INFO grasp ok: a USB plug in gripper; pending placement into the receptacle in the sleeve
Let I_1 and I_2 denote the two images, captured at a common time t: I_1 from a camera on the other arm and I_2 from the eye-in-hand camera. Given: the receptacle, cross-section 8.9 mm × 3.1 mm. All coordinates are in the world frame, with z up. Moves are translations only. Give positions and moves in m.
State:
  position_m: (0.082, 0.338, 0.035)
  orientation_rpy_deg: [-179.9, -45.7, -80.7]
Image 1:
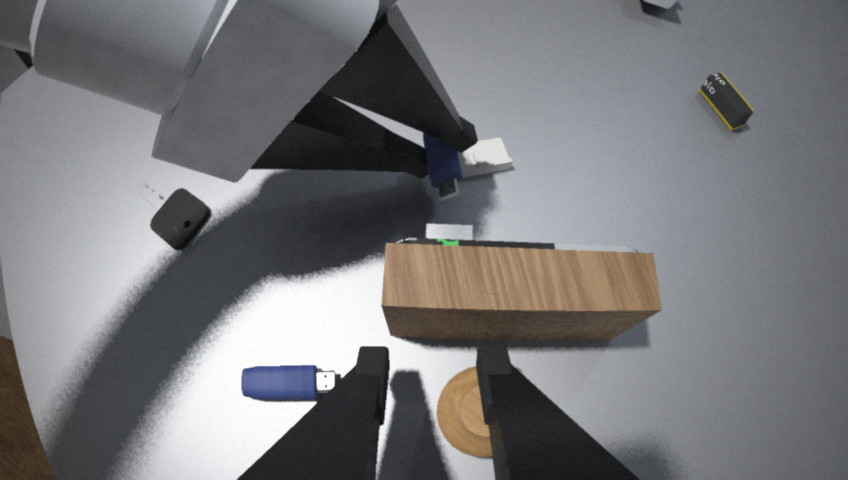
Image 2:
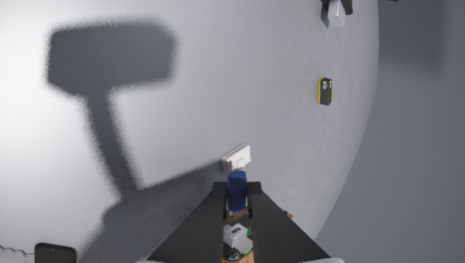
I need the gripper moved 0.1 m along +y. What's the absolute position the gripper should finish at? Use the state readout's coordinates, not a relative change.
(0.082, 0.438, 0.035)
